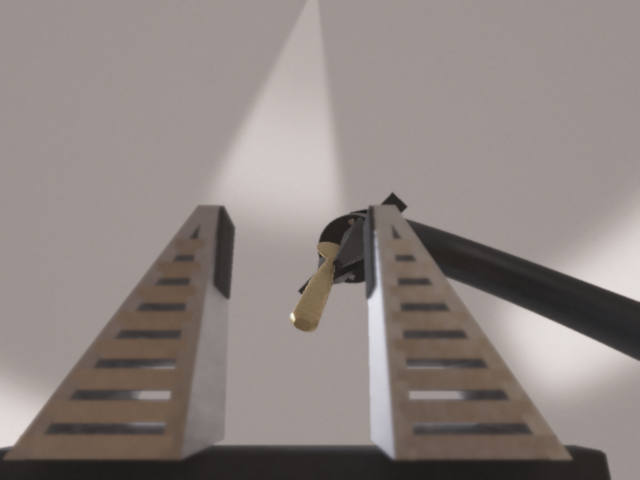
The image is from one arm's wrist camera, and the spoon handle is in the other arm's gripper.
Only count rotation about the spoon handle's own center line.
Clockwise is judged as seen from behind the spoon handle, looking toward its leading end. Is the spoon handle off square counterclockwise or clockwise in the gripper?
clockwise
